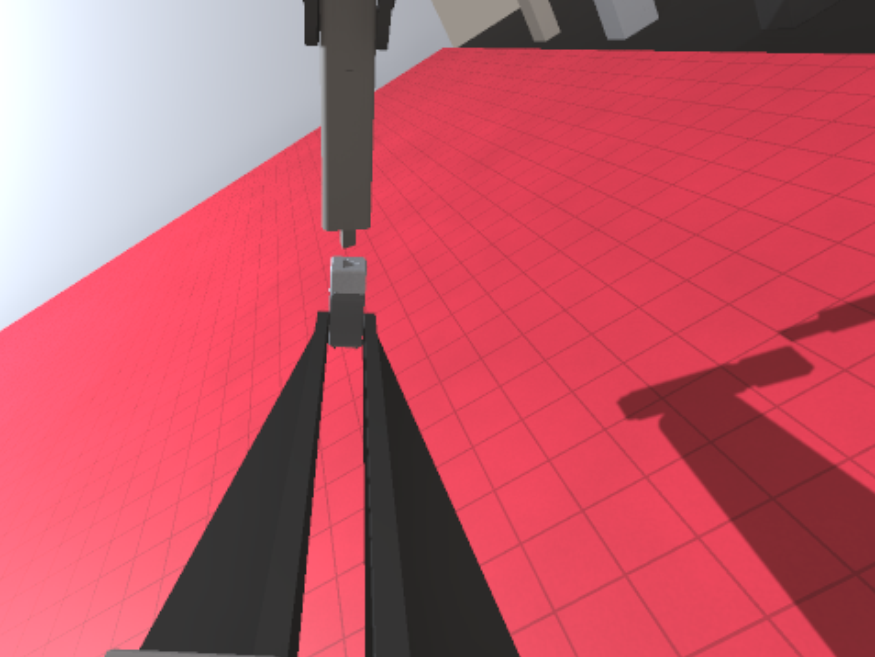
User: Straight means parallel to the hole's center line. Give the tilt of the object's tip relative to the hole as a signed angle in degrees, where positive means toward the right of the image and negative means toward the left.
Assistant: +2°
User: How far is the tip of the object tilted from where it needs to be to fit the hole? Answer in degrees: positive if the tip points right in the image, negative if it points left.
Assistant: +2°
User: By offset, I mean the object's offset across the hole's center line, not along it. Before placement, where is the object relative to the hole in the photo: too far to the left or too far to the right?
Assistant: It's too far to the left.
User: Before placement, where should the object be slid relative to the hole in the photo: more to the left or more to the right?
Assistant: It should be slid more to the right.
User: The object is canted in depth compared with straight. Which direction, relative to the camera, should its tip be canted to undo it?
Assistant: Away from the camera
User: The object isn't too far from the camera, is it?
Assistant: Yes, it is.
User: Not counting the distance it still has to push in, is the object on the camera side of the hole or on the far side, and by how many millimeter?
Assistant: On the far side, 8 mm.
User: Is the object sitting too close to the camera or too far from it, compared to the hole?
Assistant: Too far
